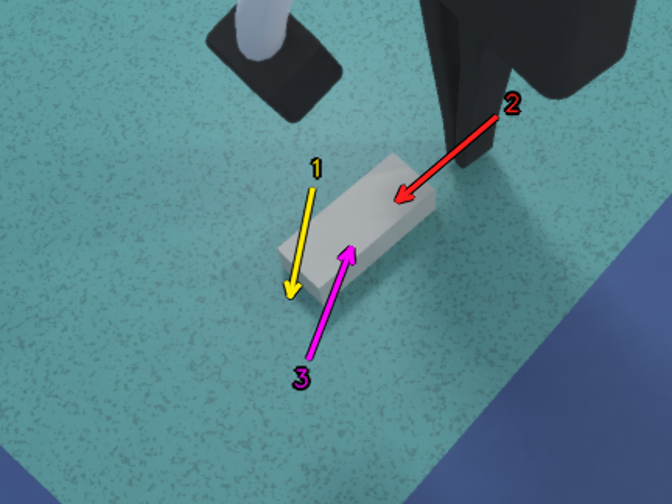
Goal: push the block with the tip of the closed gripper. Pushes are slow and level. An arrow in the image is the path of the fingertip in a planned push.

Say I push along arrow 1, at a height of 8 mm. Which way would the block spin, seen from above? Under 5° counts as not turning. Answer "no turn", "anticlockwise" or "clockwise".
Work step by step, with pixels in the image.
The push goes from (312, 189) to (290, 296).
In the image, it goes mostly down.
The center of mass is at (358, 227).
The push's line passes left of the center of mass.
Pushing down, left of the center of mass, turns it counterclockwise.
Answer: anticlockwise
